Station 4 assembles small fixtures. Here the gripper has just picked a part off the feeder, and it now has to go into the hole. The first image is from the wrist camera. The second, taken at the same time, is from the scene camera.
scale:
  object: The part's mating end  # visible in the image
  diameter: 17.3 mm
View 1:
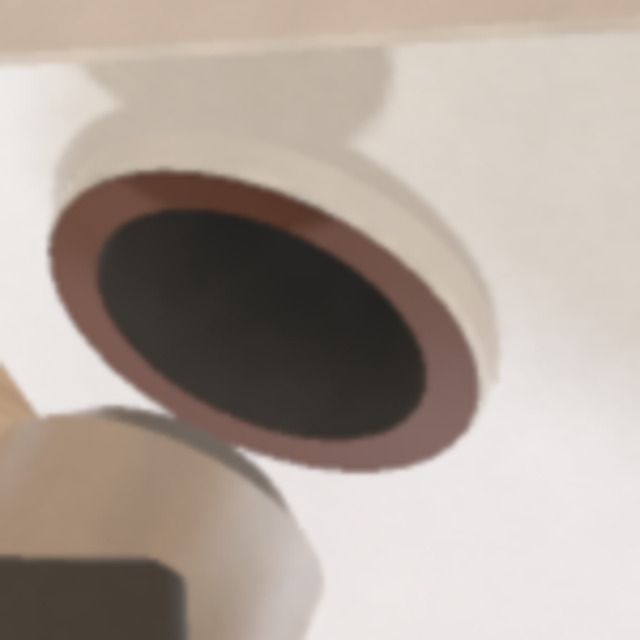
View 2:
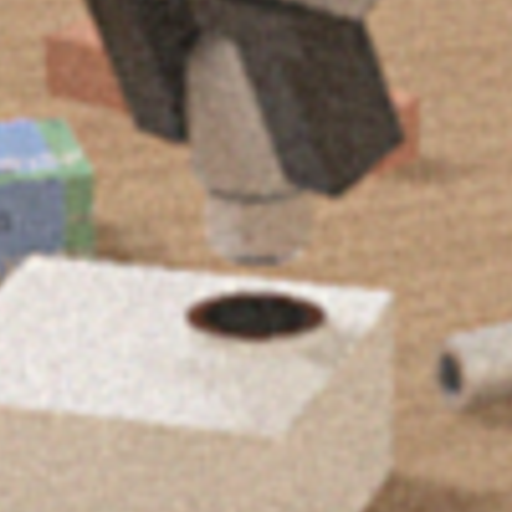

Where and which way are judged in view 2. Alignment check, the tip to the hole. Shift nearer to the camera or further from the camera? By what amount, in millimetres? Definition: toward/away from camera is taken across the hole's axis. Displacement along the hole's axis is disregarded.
0.5 mm further
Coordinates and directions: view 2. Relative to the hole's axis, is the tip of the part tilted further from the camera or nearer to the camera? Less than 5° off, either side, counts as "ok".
ok
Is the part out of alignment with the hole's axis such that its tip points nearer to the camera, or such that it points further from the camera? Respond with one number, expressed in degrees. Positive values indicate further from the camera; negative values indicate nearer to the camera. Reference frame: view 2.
-0.4
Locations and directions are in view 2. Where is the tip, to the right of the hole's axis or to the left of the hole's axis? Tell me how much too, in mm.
0.9 mm right
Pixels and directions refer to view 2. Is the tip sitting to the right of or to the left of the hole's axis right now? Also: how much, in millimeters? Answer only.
0.9 mm right
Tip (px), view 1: (173,484)
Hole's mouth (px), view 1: (258,328)
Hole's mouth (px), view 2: (255,315)
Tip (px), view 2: (260,253)
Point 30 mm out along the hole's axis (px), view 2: (255,138)
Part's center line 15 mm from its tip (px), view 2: (259,164)
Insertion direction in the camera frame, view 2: [0.03, 0.89, 0.46]
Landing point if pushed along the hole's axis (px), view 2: (260,316)
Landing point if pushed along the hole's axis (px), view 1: (254,315)
